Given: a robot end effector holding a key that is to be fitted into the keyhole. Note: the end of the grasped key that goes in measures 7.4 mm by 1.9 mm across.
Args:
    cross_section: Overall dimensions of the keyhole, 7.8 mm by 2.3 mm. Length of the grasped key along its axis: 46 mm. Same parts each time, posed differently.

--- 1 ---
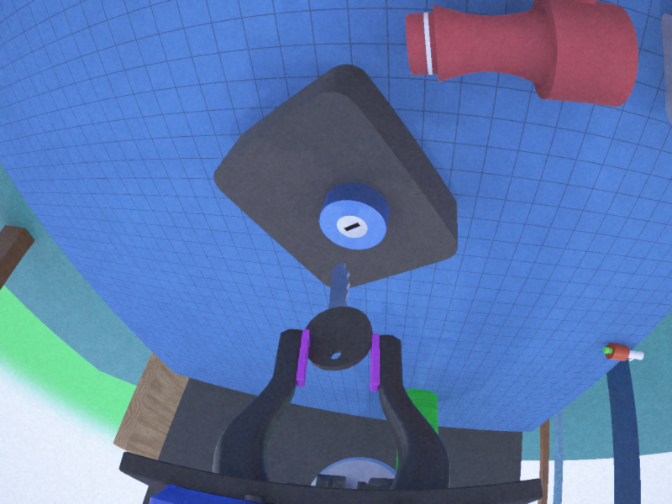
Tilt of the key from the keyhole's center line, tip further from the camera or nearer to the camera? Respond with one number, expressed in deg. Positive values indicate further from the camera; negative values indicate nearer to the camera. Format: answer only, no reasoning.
+7
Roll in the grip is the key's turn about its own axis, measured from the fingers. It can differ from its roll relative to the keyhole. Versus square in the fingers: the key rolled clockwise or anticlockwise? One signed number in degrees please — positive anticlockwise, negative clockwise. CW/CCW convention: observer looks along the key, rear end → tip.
+17

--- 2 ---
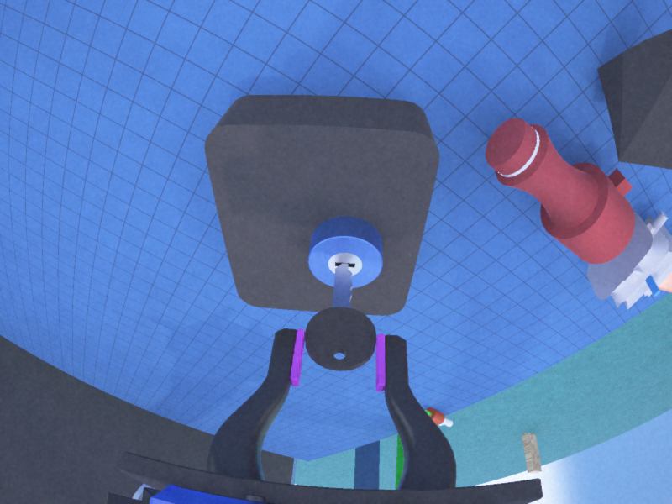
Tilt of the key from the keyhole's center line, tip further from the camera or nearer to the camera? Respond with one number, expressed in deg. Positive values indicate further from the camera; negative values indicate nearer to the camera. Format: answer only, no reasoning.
0
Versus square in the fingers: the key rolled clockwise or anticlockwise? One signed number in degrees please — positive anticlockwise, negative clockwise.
0

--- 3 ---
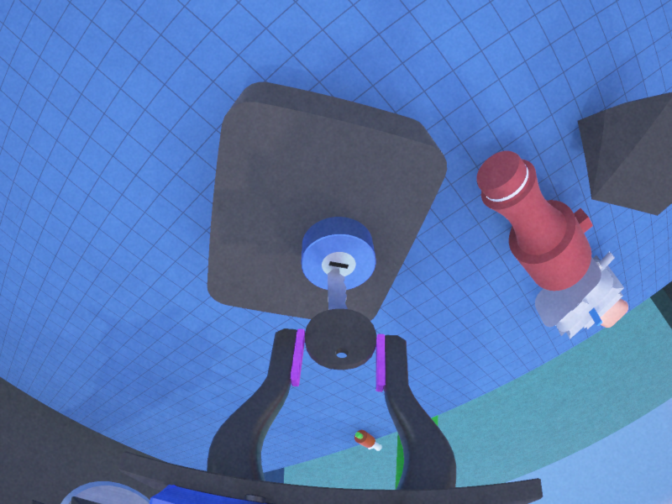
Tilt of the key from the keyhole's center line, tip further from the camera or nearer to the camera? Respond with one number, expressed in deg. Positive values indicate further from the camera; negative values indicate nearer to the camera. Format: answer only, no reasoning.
0
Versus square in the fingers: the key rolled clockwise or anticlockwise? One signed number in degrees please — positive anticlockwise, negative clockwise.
0

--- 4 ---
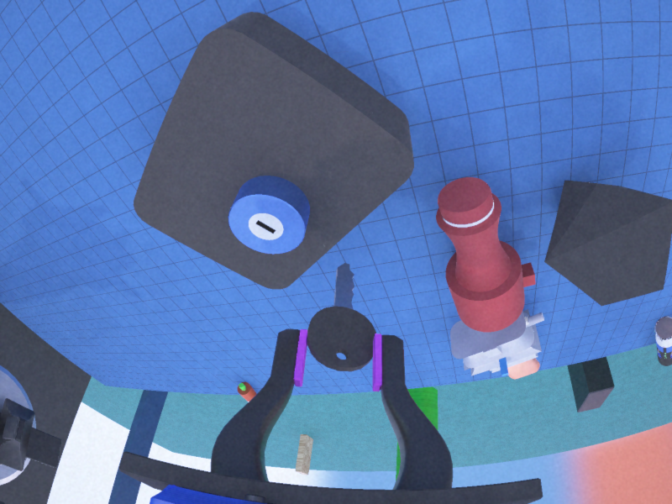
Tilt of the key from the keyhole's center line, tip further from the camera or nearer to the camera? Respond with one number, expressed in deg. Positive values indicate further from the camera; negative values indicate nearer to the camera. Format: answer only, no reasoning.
+2
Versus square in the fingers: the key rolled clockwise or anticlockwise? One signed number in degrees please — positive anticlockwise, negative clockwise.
-13

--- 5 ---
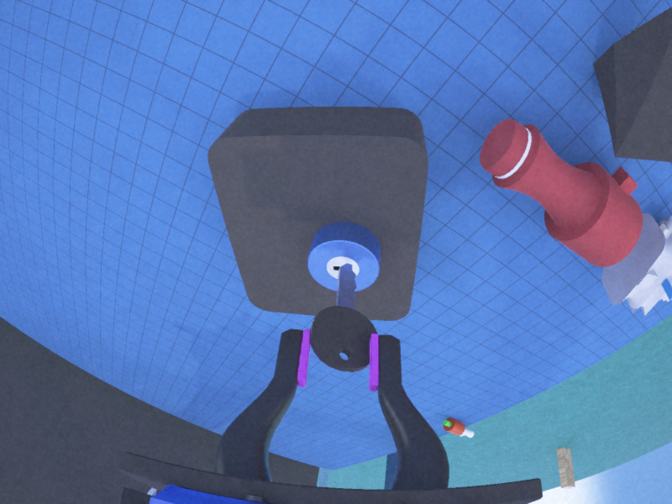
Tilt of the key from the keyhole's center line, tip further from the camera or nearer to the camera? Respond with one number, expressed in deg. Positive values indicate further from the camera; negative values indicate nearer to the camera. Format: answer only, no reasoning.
-1
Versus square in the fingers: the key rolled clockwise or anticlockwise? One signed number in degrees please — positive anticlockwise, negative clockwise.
-18
